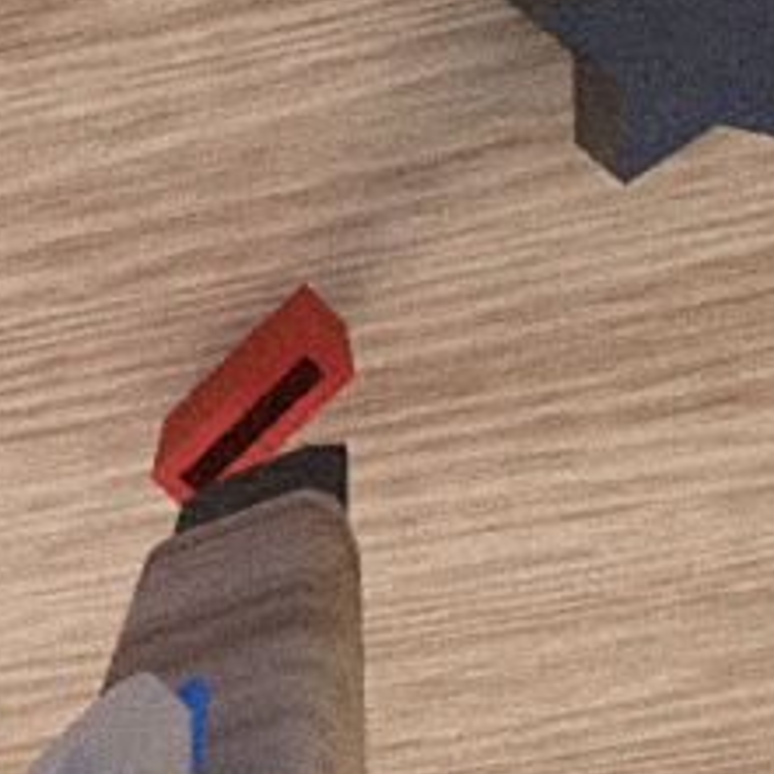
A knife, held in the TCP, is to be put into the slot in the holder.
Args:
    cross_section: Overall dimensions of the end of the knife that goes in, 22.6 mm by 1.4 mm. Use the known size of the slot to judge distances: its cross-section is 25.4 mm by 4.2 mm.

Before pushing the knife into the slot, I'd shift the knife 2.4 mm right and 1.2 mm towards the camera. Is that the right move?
No. That move goes the wrong way. Swing the knife's tail end 2 degrees away from the camera, pivoting on its tip. Twist it 23 degrees counterclockwise, as seen from its tail end. Move the knife 2.4 mm left and 1.2 mm towards the camera. Then push it straight in.
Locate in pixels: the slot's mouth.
(251, 426)
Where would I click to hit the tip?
(267, 462)
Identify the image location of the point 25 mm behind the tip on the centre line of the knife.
(259, 511)
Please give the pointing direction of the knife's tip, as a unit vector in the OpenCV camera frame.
[0.14, -0.27, 0.95]
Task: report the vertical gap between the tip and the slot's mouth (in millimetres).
13.9 mm
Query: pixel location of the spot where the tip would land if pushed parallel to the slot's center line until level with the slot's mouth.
(267, 435)
